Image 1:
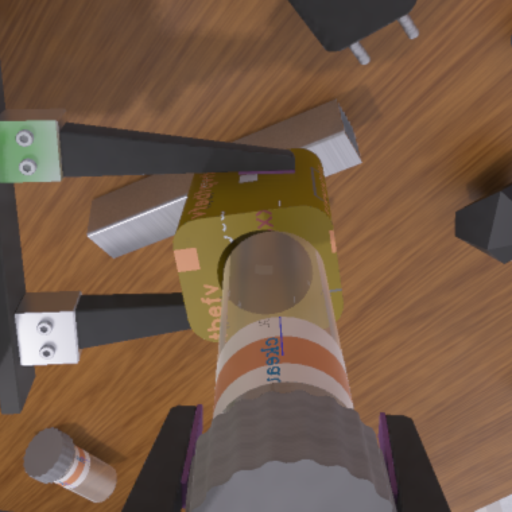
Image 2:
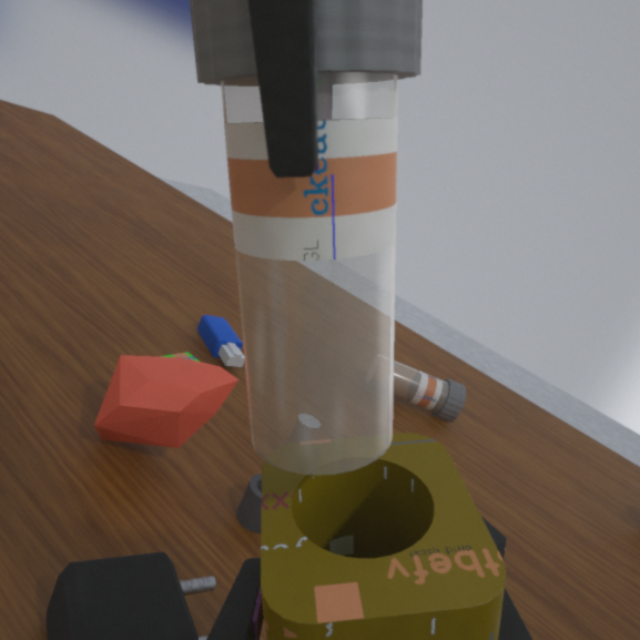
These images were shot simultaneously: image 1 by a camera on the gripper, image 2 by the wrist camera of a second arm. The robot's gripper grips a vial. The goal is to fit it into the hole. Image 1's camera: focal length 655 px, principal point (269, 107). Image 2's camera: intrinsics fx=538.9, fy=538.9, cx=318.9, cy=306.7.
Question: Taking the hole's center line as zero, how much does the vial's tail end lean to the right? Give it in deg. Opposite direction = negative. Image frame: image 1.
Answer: 2

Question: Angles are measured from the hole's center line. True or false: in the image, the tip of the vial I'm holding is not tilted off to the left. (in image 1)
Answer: False

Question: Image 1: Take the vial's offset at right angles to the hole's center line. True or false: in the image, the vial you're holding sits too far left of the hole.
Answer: False

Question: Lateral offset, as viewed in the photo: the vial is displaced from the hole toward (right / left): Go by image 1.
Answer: Right

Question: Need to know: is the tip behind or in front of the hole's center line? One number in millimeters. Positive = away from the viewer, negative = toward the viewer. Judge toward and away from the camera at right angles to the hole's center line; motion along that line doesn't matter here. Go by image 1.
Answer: -6.7

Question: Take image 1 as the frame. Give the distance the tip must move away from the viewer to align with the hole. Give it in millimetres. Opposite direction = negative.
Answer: 6.7
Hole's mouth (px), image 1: (264, 273)
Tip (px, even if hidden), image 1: (274, 274)
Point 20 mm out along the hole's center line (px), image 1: (263, 320)
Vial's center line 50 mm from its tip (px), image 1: (285, 439)
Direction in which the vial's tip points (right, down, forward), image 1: [-0.03, -0.29, 0.96]
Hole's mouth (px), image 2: (362, 501)
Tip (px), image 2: (322, 436)
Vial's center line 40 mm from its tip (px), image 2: (313, 198)
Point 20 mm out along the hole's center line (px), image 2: (361, 401)
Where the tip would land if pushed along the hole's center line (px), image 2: (324, 491)
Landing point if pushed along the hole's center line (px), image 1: (274, 249)

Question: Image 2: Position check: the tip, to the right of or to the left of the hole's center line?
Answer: Left
